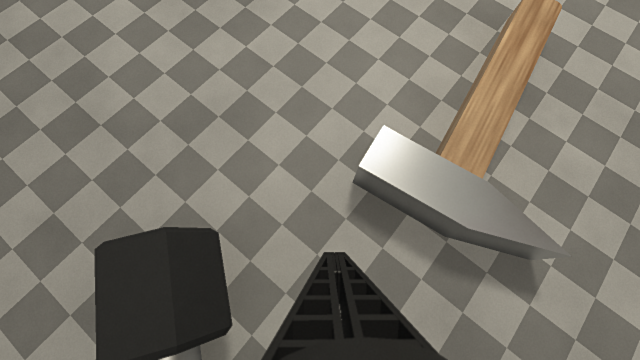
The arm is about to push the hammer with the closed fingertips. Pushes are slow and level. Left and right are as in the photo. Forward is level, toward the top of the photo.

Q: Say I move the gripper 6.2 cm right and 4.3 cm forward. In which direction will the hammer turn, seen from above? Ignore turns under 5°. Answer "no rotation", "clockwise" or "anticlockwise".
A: no rotation
